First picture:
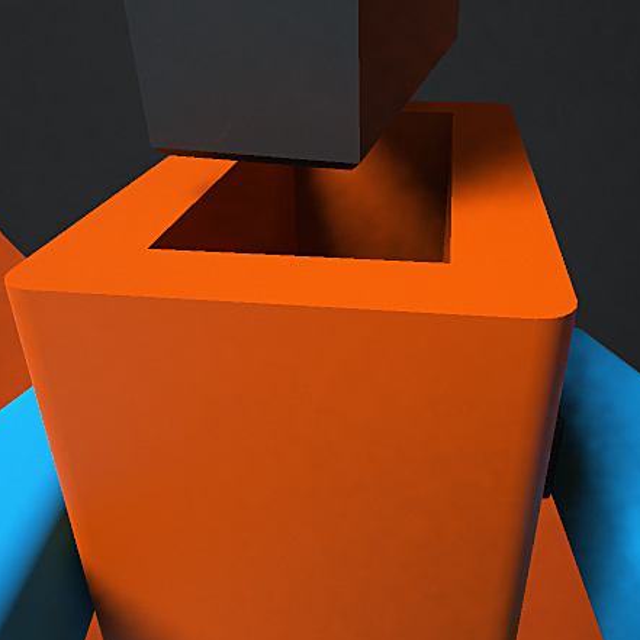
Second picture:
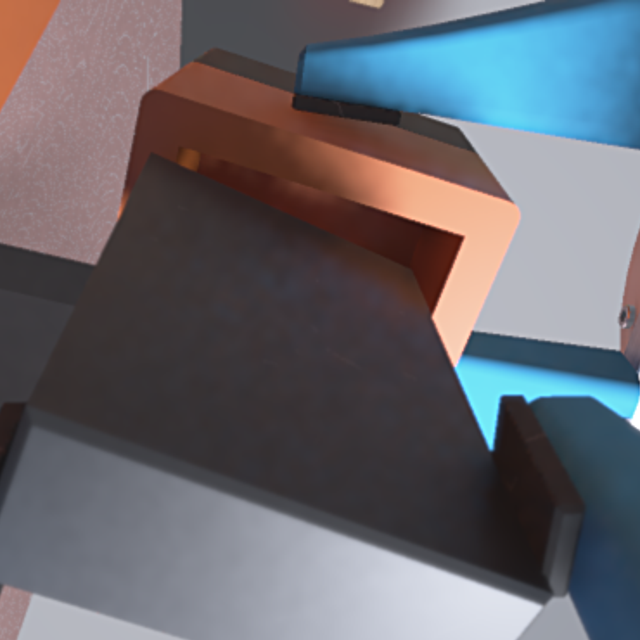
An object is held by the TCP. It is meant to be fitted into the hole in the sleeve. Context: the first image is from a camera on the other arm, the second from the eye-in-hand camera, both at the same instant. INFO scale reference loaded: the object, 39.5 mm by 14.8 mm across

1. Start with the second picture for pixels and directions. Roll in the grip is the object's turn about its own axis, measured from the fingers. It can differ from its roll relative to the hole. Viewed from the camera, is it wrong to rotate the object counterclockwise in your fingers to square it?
No
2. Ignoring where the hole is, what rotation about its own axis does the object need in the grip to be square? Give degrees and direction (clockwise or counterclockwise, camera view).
25° counterclockwise
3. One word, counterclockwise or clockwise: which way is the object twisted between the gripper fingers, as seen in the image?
clockwise
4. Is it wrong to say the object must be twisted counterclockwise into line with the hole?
No
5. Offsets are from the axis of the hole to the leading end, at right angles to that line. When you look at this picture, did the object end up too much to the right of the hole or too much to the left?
left
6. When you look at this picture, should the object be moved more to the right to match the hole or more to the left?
right
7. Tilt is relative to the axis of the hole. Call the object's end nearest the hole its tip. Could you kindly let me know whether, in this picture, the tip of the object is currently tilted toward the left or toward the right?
The tip is tilted toward the left.
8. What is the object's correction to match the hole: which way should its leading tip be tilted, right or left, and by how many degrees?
Right, 5 degrees
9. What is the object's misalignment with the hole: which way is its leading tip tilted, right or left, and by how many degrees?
Left, 5 degrees
